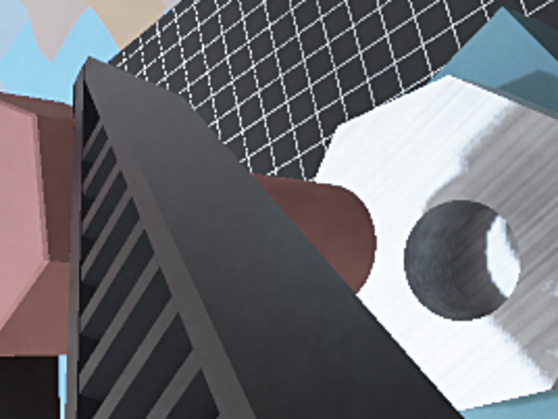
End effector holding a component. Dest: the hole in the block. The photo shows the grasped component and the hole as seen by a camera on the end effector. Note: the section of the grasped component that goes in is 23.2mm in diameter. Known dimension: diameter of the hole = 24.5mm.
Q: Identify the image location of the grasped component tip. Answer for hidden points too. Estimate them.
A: (329, 246)
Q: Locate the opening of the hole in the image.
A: (459, 260)
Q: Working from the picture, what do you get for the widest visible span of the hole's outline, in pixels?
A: 122 px
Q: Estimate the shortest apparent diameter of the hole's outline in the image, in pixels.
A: 116 px
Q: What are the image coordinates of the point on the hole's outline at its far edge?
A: (403, 259)
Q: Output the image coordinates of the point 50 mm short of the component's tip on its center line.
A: (125, 229)
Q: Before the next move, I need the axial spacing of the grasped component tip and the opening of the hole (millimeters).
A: 31.9 mm
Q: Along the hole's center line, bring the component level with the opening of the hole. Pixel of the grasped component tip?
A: (412, 248)
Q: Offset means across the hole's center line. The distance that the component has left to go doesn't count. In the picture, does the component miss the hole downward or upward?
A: It misses upward in the picture.
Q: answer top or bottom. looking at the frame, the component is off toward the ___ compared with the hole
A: top
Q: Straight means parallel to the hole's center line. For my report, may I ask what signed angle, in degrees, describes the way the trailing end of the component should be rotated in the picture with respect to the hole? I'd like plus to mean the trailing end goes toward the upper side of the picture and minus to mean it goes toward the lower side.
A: -2°
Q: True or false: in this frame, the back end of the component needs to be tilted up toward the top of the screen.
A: False
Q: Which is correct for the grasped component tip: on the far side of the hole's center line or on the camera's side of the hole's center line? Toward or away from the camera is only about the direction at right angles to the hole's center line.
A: Far side
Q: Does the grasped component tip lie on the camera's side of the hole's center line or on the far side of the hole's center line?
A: Far side
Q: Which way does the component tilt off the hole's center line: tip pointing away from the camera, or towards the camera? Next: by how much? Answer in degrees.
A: Towards, 8°
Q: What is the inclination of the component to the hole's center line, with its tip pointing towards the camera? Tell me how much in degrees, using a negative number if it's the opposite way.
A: 8
